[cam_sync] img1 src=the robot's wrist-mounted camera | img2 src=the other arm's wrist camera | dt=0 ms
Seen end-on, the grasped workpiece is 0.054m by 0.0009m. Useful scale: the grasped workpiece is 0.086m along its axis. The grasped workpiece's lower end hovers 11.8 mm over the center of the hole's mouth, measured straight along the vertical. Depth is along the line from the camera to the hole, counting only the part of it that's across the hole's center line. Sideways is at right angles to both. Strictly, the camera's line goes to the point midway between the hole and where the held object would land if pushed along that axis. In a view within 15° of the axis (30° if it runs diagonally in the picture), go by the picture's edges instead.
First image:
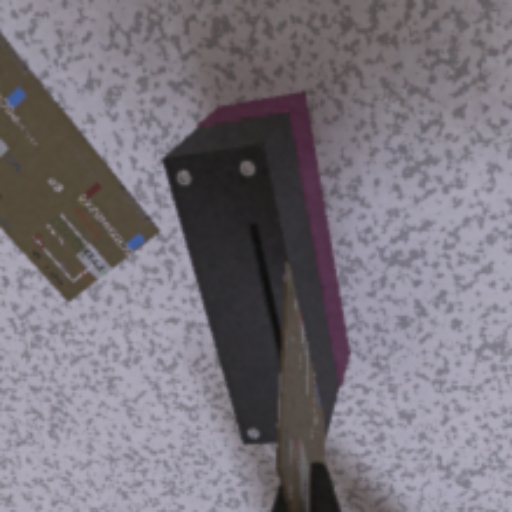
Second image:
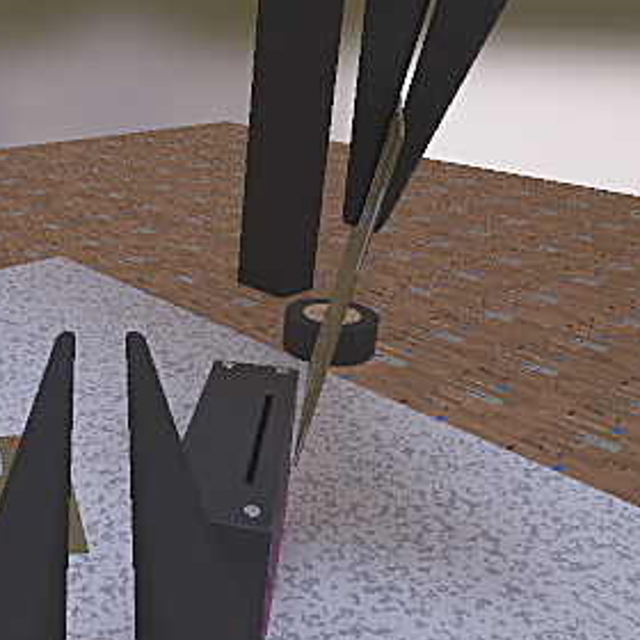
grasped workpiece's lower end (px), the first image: [306, 346]
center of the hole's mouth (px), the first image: [272, 314]
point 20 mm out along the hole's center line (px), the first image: [258, 345]
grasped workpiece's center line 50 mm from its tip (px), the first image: [306, 454]
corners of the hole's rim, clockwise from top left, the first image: [249, 227], [255, 226], [293, 391], [287, 391]
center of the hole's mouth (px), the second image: [260, 432]
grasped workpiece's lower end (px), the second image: [303, 411]
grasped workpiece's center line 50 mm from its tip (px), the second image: [354, 248]
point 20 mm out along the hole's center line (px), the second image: [265, 371]
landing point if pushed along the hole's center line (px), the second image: [299, 448]
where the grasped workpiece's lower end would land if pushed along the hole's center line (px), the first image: [313, 327]

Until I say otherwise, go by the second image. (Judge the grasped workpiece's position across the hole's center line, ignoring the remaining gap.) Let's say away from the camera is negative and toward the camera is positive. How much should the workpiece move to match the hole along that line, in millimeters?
-6.0 mm

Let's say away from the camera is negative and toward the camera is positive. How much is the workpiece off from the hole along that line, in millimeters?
+6.0 mm

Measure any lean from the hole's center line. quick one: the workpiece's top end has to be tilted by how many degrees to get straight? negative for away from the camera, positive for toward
-5°

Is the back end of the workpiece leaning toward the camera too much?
Yes

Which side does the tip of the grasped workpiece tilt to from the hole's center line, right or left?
left

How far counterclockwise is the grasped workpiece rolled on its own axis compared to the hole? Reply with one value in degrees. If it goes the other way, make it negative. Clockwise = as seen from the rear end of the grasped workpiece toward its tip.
0

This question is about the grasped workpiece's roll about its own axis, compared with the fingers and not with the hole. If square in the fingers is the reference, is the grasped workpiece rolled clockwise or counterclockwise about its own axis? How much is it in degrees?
counterclockwise, 11°
